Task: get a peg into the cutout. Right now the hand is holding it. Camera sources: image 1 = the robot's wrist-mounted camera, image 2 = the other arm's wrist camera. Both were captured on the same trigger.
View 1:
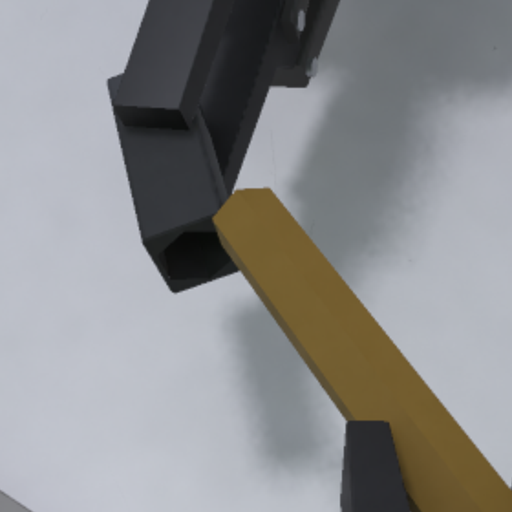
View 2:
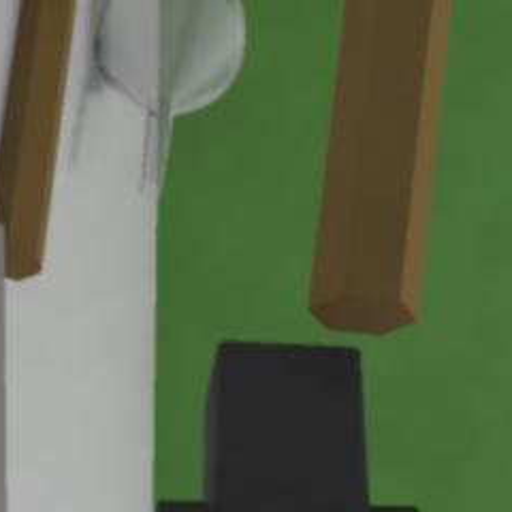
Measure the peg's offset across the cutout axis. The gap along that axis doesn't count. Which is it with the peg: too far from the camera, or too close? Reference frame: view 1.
Too close to the camera, 9.5 mm.

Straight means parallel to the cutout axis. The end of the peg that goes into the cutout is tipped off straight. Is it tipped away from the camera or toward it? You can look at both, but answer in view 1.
away

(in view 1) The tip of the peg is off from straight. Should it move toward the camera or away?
toward

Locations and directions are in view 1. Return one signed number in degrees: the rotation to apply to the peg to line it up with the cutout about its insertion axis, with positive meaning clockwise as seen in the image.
-3

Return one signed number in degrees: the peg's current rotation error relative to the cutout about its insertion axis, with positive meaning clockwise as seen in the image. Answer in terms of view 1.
3

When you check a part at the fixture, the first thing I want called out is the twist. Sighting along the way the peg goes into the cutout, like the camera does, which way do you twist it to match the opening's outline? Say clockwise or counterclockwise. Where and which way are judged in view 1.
counterclockwise

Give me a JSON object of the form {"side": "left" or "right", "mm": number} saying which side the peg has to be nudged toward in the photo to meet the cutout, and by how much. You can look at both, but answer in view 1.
{"side": "left", "mm": 10.5}

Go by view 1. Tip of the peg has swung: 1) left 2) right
1

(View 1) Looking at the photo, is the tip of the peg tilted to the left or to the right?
To the left.
